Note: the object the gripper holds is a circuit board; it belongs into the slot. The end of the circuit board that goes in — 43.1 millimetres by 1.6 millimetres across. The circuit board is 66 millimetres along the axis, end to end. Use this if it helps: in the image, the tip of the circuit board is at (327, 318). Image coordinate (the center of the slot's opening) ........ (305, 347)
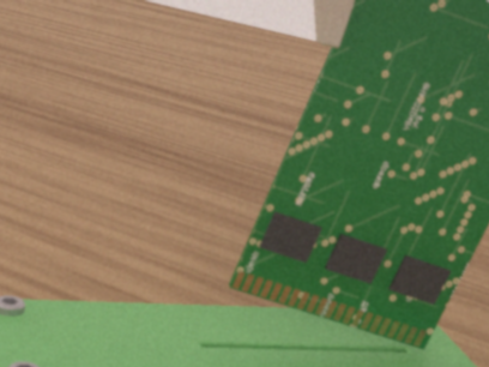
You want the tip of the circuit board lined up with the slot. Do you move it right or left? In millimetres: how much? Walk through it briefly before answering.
Lower end at (327, 318), slot at (305, 347)
Gap along the axis ≈ 6.0 mm
Pushed straight in, it lands at (321, 344)
Its miss has a component of 15.4 px right
Scale that way ≈ 5.03 px/mm
Offset = 15.4 / 5.03 = 3.1 mm
So: 3.1 mm left

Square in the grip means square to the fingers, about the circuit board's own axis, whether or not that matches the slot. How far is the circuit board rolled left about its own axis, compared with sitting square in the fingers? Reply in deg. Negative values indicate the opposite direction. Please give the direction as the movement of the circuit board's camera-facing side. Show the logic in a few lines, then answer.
Across its lower end, its midline runs from (229, 287) to (421, 348)
Square in the fingers, that would run from (228, 280) to (425, 356)
So it's rolled about 11° right
So: -11

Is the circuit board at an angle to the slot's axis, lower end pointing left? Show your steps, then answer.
Lower end at (327, 318)
50 mm back along its center line: (439, 82)
If it were straight, that would be at (379, 69)
The difference has a component of 62.5 px right
At about 5.59 px/mm, that's 62.5 / 5.59 = 11.2 mm
Its top leans asin(11.2 / 50) = 13° that way, so its lower end points left
So: yes

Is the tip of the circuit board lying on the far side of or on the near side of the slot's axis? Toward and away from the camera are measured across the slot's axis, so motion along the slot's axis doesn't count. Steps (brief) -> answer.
Lower end at (327, 318), slot at (305, 347)
Gap along the axis ≈ 6.0 mm
Pushed straight in, it lands at (321, 344)
Its miss has a component of 5.3 px to the far side
Scale that way ≈ 2.02 px/mm
Offset = 5.3 / 2.02 = 2.6 mm
So: far side

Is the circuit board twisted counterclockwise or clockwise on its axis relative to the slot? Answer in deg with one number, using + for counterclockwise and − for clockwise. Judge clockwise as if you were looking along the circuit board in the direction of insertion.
-6

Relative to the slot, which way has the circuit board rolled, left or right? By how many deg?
6° left

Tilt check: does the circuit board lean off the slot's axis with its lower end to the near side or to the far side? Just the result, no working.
near side

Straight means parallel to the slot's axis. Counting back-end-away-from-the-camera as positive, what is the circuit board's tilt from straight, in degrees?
5 degrees
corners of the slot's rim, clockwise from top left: (199, 341), (405, 347), (409, 351), (202, 346)
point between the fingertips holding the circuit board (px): (452, 59)
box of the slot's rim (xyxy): [199, 341, 409, 351]
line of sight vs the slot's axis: 66°
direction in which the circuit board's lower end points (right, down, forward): [-0.33, 0.86, 0.39]
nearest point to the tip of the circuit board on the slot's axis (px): (310, 320)
